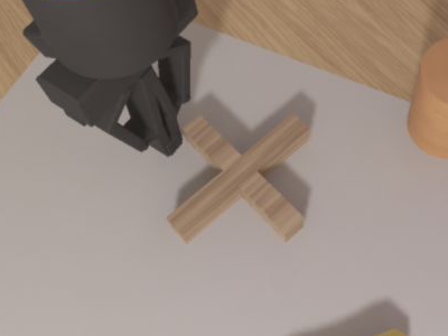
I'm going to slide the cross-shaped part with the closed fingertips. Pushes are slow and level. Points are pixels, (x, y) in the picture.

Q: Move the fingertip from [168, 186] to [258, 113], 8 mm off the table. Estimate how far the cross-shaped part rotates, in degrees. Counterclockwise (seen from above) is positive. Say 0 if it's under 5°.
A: -52

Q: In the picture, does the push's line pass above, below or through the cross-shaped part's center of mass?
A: Above it

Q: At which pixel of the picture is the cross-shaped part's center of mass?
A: [241, 176]

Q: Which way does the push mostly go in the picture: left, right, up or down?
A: right
